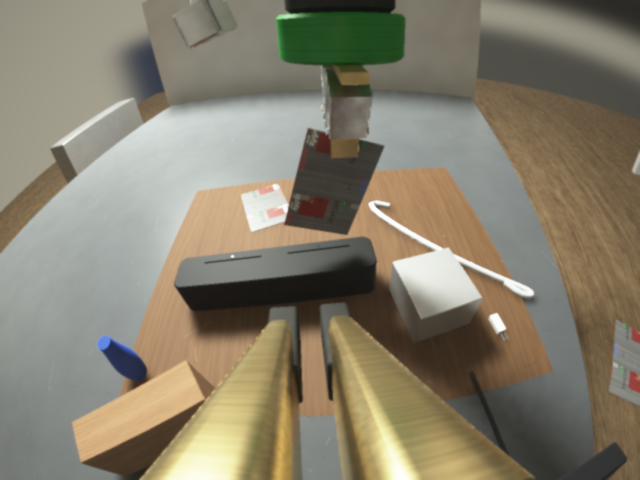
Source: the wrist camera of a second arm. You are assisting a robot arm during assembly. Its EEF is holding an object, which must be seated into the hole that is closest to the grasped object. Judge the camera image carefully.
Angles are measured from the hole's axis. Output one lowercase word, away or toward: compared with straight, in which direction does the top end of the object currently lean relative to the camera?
toward
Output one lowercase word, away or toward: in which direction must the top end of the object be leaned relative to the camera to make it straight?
away
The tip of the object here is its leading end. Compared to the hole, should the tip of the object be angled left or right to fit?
Right.
